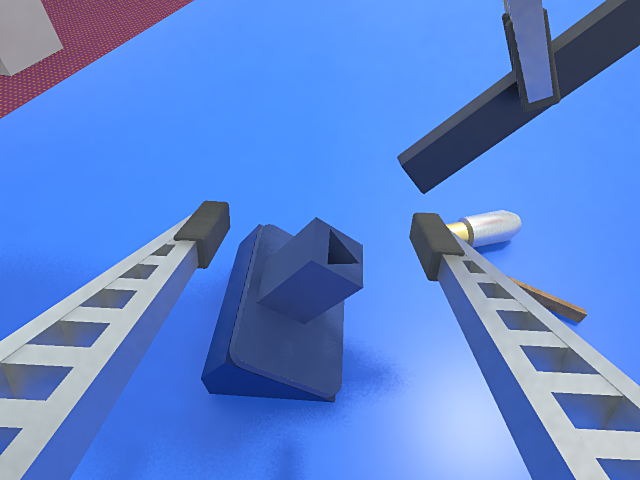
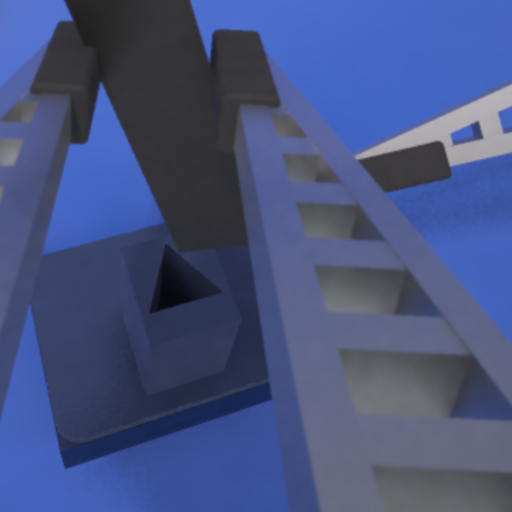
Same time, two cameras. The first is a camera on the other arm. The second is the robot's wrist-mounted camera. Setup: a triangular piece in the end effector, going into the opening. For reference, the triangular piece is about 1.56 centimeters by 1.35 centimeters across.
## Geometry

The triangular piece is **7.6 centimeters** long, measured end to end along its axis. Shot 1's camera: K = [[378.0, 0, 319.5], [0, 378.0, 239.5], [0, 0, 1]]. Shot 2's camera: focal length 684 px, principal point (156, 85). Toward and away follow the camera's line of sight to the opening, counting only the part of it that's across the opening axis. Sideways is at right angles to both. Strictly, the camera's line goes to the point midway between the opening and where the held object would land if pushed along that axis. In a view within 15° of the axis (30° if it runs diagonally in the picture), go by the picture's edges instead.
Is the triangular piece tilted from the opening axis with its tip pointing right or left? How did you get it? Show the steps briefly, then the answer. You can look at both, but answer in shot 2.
Tip at (221, 228)
50 mm back along its center line: (142, 14)
If it were straight, that would be at (265, 40)
The difference has a component of 127.3 px left
At about 7.6 px/mm, that's 127.3 / 7.6 = 16.8 mm
Its rear end leans asin(16.8 / 50) = 20° that way, so its tip points right
=> Right
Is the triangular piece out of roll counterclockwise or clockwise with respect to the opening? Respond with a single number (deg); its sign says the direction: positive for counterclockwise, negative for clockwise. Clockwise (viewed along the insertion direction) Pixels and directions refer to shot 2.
-20
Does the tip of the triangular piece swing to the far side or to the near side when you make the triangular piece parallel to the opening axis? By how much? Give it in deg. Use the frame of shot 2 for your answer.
Far side, 4°
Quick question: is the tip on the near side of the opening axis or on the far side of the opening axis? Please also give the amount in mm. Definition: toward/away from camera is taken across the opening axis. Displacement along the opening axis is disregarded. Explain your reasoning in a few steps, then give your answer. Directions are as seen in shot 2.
Shot 2: tip at (221, 228), opening at (179, 282)
Shot 1: tip at (406, 172), opening at (339, 251)
Let g be the gap along the axis, d the offset away from shot 2's camera, and s the offset to the right in shot 2
s ≈ 6.5 mm
In shot 2 it looks 10.6 mm out along the axis: 0.41 g + 0.91 d - 0.04 s = 10.6
In shot 1 it looks 31.4 mm out along the axis: 0.8 g + 0.06 d - 0.59 s = 31.4
Solving: g = 44.7 mm, d = -8.2 mm
=> Near side, 8.2 mm
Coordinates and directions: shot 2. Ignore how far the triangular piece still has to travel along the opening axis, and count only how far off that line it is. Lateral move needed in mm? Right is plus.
-6.5 mm
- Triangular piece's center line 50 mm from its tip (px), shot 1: (563, 59)
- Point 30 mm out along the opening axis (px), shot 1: (395, 210)
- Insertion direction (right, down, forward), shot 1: [-0.61, 0.50, 0.61]
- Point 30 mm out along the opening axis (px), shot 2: (188, 221)
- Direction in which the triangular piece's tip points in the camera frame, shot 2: [0.28, 0.72, 0.64]
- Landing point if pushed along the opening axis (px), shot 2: (200, 319)
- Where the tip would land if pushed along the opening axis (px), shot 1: (319, 243)
